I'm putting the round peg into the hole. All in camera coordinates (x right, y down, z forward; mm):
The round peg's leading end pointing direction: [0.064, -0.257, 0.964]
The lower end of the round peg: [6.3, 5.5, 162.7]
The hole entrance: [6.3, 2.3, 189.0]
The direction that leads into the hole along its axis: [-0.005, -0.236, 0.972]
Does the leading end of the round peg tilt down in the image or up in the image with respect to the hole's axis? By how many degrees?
up, 1°
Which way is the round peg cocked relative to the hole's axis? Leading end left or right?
right
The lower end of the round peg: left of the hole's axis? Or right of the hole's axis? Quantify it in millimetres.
left, 0.1 mm
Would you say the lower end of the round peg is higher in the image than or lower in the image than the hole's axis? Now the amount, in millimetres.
higher, 3.0 mm
